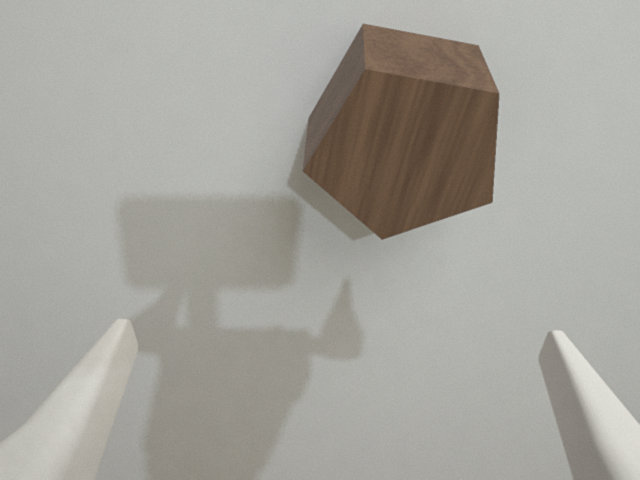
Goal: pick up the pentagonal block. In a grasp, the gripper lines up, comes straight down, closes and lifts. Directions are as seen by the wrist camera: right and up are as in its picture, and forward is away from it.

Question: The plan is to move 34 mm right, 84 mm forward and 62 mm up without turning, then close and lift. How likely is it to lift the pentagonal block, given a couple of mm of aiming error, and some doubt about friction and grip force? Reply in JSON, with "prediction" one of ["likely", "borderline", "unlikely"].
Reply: {"prediction": "borderline"}

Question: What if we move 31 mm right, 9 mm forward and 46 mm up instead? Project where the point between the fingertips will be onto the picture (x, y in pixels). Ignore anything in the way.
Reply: (498, 84)

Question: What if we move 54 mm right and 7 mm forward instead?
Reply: (629, 331)
